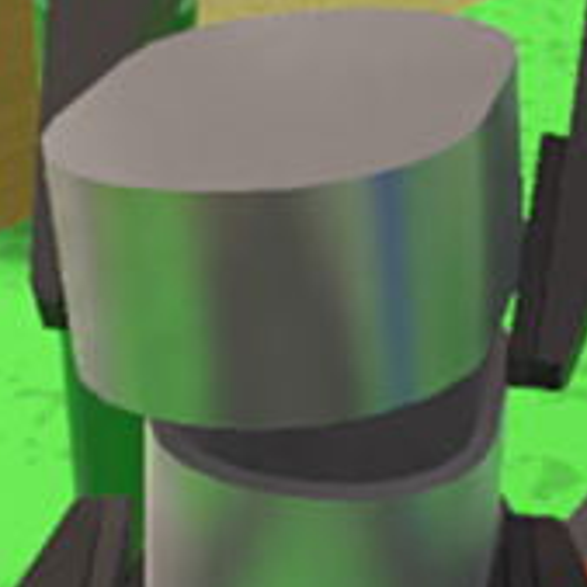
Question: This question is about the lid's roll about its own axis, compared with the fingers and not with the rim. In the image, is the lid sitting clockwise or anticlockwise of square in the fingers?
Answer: clockwise
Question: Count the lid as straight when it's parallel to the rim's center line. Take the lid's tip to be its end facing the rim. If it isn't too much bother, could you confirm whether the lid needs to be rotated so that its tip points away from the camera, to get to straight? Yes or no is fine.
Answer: Yes
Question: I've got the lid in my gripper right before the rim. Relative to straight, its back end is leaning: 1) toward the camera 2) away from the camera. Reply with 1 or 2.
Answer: 2
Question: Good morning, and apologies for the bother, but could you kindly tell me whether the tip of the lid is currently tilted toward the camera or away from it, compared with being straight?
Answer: Toward
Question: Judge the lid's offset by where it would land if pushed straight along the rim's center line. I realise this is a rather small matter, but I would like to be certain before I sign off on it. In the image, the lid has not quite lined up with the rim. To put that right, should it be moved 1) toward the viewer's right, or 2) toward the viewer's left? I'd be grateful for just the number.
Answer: 1
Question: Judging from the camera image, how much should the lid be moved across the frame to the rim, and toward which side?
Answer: 2.6 mm toward the right
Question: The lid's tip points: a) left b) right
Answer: b
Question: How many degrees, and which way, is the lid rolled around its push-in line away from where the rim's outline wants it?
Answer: 4° clockwise.
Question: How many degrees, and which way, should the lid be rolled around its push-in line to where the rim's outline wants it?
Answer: 4° counterclockwise.
